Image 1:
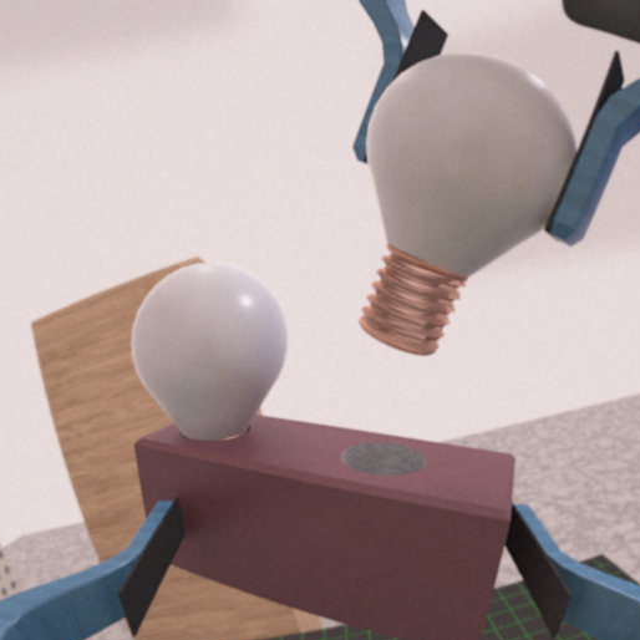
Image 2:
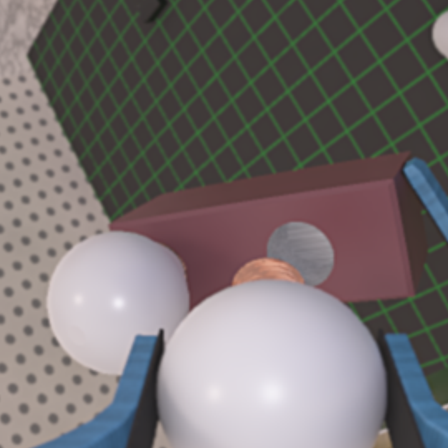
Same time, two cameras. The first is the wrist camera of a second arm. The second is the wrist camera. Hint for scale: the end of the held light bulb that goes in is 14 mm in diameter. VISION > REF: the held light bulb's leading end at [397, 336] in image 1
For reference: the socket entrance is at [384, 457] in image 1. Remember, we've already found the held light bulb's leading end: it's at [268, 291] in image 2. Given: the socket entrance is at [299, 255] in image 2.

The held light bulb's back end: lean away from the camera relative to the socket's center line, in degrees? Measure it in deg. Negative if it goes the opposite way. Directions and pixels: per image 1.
-11

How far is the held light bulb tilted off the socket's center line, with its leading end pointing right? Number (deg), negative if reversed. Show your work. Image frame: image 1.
Leading end at [397, 336]
30 mm back along its center line: [467, 163]
If it were straight, that would be at [403, 155]
The difference has a component of 61.9 px right
At about 6.56 px/mm, that's 61.9 / 6.56 = 9.4 mm
Its back end leans asin(9.4 / 30) = 18° that way, so its leading end points left
=> -18
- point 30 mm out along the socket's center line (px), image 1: [393, 280]
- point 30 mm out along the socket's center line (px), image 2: [246, 318]
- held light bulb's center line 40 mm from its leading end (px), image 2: [273, 430]
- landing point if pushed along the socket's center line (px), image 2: [302, 251]
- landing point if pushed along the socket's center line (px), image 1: [389, 456]
